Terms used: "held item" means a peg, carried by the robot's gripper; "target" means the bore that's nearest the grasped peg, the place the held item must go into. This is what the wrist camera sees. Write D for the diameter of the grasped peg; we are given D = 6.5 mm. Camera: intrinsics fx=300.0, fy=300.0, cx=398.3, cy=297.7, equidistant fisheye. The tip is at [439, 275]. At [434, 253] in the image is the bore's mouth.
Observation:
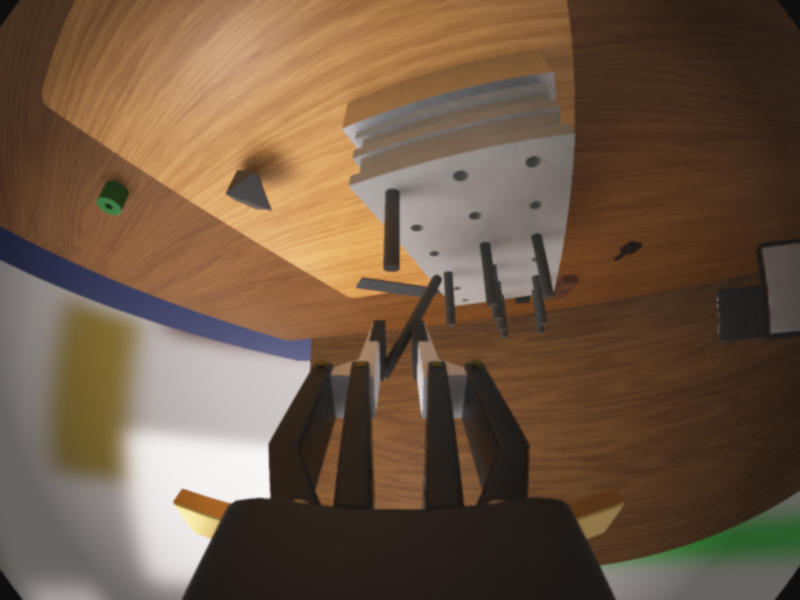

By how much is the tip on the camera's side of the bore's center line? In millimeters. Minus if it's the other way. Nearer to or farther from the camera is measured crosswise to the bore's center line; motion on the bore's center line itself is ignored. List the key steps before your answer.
Tip at [439, 275], bore at [434, 253]
Gap along the axis ≈ 12.8 mm
Pushed straight in, it lands at [437, 257]
Its miss has a component of 3.5 px farther from the camera
Scale that way ≈ 0.75 px/mm
Offset = 3.5 / 0.75 = 4.7 mm
So: -4.7

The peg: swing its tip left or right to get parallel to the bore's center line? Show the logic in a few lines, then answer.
Tip at [439, 275]
50 mm back along its center line: [399, 346]
If it were straight, that would be at [442, 358]
The difference has a component of 42.1 px left
At about 1.8 px/mm, that's 42.1 / 1.8 = 23.4 mm
Its tail end leans asin(23.4 / 50) = 28° that way, so its tip points right
So: left

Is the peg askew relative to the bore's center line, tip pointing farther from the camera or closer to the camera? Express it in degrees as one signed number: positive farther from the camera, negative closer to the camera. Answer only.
8

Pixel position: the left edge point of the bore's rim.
[429, 254]

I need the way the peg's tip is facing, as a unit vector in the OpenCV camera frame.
[0.48, -0.80, 0.35]

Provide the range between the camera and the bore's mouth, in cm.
18.4 cm

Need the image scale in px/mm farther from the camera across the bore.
0.8
